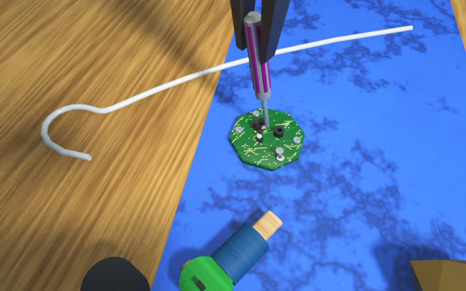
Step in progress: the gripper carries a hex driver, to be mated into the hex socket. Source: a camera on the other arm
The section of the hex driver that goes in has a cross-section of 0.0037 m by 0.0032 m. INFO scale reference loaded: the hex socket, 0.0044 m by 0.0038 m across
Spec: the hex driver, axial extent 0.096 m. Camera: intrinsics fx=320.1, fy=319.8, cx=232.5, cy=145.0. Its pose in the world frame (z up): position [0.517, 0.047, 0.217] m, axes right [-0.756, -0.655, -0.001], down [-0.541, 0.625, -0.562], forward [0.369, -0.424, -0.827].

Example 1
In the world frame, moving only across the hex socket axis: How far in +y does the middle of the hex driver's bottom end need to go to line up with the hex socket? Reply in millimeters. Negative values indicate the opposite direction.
-4
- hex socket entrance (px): [279, 130]
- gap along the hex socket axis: 1 mm
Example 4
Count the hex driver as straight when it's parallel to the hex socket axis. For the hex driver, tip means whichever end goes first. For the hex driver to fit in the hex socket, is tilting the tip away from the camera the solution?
Yes
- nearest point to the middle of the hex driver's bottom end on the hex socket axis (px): [279, 129]
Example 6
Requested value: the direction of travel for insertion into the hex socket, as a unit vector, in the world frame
[0.00, 0.00, -1.00]
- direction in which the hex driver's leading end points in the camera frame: [0.17, 0.64, 0.75]
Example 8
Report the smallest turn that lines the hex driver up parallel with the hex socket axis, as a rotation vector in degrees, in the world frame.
[1, -12, 0]
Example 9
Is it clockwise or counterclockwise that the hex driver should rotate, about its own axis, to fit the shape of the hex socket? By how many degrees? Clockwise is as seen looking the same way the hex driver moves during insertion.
Can't tell exactly from this view: probably between 54° clockwise and 10° counterclockwise. A closer look or another angle would help.
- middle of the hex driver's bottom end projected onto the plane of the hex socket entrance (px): [267, 126]
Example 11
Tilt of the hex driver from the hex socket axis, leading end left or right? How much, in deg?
11° right
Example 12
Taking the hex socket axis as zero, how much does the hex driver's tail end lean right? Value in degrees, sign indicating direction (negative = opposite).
-11
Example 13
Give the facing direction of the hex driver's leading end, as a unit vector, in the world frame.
[-0.20, -0.02, -0.98]
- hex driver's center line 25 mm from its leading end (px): [264, 103]
